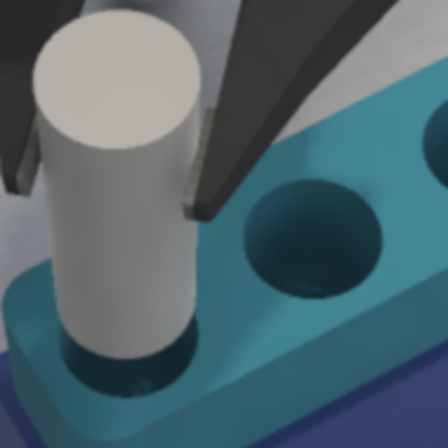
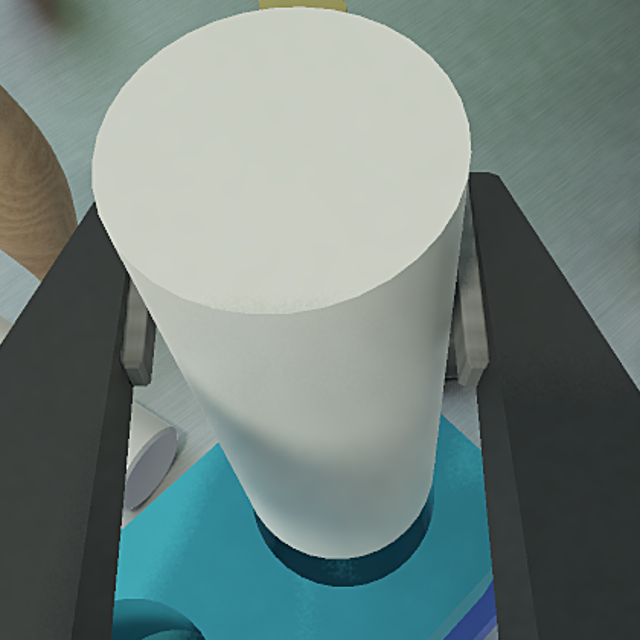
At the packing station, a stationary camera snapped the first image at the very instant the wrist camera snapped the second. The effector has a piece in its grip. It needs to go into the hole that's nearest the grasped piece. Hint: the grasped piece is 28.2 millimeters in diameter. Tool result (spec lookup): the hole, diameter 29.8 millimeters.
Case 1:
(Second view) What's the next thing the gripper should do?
It's lined up and straight, so slide it straight in.
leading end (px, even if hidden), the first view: [125, 299]
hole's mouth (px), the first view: [127, 334]
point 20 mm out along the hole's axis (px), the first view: [125, 288]
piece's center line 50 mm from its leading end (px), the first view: [120, 166]
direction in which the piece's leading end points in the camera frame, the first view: [0.05, 0.43, 0.90]
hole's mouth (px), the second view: [342, 490]
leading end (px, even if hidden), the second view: [338, 461]
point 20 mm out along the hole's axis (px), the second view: [336, 452]
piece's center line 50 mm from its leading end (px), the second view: [310, 311]
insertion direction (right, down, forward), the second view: [0.08, 0.52, 0.85]
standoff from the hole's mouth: 16 mm
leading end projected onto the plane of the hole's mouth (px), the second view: [342, 489]
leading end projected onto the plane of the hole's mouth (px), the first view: [127, 334]
